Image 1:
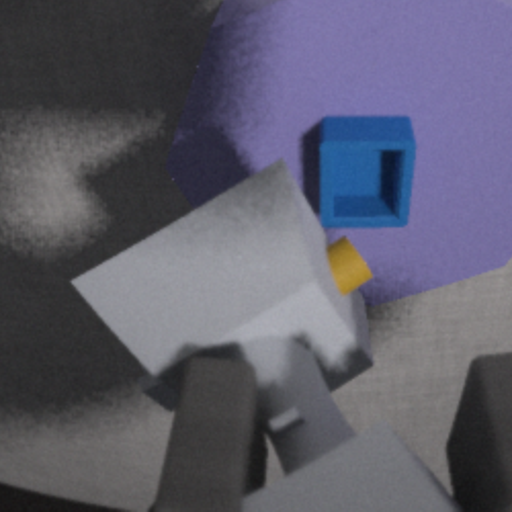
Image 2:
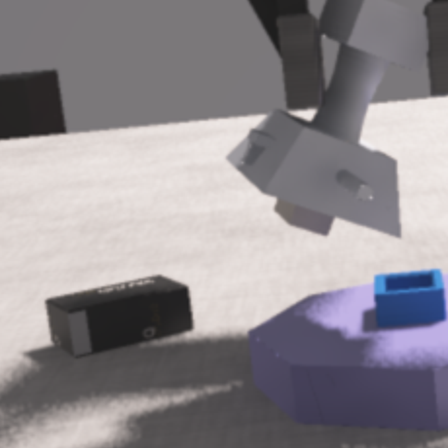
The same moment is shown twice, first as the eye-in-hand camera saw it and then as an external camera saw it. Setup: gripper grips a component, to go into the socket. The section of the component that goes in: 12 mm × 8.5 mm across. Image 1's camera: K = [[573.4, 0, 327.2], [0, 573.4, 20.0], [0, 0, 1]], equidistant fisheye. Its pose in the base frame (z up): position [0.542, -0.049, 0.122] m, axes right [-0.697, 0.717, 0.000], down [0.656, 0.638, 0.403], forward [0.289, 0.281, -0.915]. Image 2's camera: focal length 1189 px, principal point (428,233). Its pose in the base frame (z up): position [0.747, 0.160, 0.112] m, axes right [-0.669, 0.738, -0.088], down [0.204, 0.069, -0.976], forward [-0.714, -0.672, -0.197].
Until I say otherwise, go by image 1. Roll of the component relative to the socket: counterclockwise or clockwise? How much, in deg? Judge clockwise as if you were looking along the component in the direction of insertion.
21° counterclockwise

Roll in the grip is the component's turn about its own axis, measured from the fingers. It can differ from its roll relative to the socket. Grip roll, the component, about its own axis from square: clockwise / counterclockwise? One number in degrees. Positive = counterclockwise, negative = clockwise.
22

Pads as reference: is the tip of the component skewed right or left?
Left

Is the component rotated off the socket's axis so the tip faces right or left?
Left

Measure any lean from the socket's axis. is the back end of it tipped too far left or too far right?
right

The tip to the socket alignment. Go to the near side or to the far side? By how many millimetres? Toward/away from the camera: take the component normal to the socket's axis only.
5 mm to the near side

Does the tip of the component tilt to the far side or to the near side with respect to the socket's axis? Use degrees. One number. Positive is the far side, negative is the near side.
6

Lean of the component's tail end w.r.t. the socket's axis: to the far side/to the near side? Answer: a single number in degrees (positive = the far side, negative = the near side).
-6
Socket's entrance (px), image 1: (366,187)
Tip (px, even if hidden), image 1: (221,269)
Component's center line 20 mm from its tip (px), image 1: (278,378)
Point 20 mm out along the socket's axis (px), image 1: (374,288)
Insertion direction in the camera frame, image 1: [0.00, -0.40, 0.92]
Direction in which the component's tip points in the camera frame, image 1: [-0.45, -0.31, 0.84]
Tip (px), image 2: (299,223)
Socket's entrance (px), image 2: (408,281)
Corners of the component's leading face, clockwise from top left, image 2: (274,210), (309,222), (326,236), (288,225)
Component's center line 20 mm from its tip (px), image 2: (335,129)
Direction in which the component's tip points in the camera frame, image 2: [-0.37, 0.92, 0.11]
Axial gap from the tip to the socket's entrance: 15 mm
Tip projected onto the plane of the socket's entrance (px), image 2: (307,294)
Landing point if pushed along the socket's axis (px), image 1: (235,201)

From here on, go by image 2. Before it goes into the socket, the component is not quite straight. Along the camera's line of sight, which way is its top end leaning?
Away from the camera

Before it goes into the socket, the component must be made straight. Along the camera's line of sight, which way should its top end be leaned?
Toward the camera
